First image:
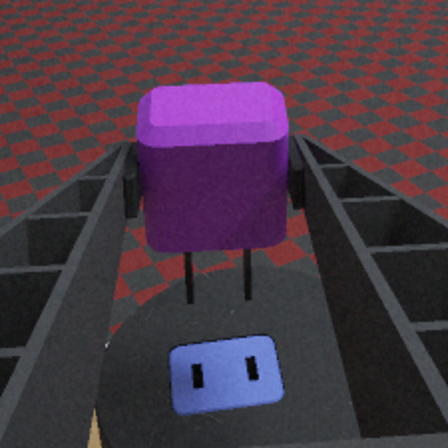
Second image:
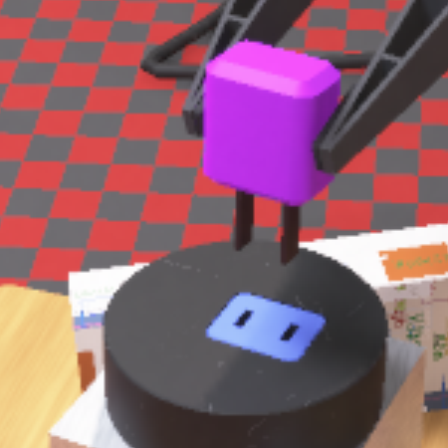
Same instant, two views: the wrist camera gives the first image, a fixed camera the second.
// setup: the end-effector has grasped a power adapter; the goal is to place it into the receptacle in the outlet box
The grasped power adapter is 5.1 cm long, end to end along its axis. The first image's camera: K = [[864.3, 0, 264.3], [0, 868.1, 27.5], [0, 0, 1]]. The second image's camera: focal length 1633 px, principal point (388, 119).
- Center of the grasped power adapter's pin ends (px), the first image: (219, 292)
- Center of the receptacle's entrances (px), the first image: (224, 372)
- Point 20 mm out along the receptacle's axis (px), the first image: (220, 306)
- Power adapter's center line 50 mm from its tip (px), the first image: (211, 106)
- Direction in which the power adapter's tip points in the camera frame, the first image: [0.00, 0.87, 0.50]
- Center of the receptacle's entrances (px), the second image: (266, 325)
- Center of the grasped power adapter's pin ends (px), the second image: (266, 252)
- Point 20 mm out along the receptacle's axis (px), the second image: (268, 260)
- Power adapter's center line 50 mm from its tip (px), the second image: (273, 63)
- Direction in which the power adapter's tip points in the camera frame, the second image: [-0.07, 0.90, 0.43]
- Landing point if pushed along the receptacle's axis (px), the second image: (264, 328)
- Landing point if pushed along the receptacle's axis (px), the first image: (224, 368)
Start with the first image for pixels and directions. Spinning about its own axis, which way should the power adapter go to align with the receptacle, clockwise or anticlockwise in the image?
It should go anticlockwise.
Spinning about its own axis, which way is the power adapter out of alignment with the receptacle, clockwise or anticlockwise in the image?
It's out clockwise.
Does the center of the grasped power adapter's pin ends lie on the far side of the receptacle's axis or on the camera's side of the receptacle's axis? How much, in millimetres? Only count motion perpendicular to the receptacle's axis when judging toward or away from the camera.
Far side, 1 mm
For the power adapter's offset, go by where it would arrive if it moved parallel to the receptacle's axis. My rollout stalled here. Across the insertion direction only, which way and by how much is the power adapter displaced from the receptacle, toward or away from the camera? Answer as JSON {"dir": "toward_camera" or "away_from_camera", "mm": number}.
{"dir": "away_from_camera", "mm": 1}
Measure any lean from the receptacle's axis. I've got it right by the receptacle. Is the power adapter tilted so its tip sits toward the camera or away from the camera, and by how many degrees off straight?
Tip away from the camera, 4.4°
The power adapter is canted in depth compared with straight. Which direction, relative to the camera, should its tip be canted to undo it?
Toward the camera
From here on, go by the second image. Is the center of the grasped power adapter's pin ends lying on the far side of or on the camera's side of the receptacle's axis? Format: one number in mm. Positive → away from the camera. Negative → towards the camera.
-1
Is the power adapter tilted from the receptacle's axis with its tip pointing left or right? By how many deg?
Left, 0.9°
